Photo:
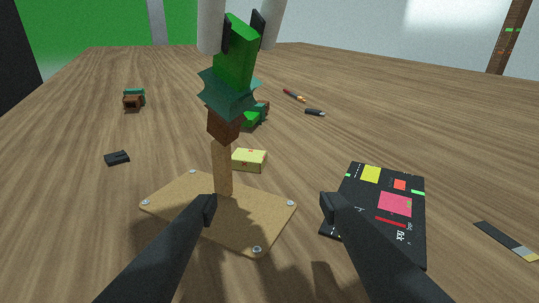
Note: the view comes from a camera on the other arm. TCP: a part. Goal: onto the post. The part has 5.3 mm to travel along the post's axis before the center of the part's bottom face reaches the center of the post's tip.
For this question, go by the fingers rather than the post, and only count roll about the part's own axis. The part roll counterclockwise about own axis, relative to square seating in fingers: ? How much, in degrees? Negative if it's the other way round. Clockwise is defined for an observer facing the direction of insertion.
+23
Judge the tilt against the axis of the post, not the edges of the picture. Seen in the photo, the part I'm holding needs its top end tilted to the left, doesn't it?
Yes
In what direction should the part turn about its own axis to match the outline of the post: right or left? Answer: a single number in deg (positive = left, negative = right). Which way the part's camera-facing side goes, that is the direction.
-9
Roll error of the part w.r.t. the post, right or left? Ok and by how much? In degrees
9° left
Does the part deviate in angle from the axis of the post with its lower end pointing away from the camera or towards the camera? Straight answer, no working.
away
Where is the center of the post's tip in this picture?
(220, 139)
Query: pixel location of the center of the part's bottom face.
(222, 134)
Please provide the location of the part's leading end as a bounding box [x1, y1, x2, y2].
[205, 121, 238, 147]
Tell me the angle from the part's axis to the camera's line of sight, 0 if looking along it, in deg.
39
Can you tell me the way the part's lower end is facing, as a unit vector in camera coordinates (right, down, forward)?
[-0.22, 0.57, 0.79]
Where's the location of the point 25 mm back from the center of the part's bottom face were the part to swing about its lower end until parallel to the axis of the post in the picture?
(220, 98)
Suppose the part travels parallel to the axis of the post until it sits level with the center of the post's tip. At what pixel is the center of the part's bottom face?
(222, 141)
